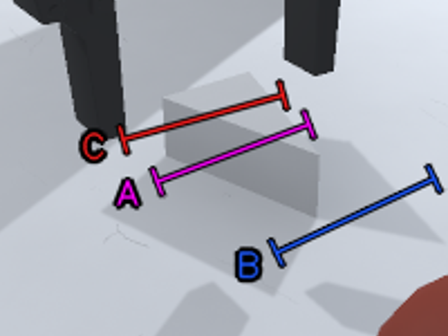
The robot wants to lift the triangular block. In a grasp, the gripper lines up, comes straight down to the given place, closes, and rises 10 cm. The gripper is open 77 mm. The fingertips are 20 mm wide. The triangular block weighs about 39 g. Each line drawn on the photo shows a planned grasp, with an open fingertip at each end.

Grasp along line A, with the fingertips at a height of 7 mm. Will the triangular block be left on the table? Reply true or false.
false
